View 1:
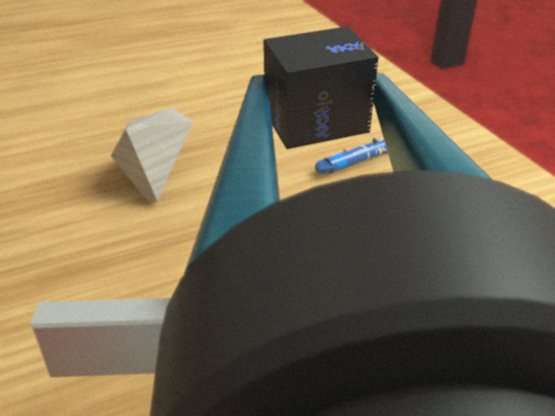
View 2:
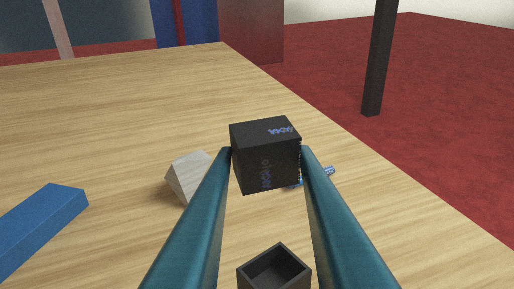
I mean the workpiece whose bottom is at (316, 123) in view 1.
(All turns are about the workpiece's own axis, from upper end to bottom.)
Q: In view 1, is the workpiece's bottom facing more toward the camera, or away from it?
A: away
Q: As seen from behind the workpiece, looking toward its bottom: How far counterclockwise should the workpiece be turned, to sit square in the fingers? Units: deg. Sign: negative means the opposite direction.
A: -15.7
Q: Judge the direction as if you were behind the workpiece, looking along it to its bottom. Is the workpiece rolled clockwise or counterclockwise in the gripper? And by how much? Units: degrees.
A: 15.7 degrees counterclockwise
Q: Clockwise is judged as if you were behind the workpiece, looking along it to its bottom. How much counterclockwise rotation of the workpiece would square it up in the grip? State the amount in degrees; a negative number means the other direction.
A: -15.7
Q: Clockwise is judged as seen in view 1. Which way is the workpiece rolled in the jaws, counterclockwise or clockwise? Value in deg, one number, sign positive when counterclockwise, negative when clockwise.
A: 15.7
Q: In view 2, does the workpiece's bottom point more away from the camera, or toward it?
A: away
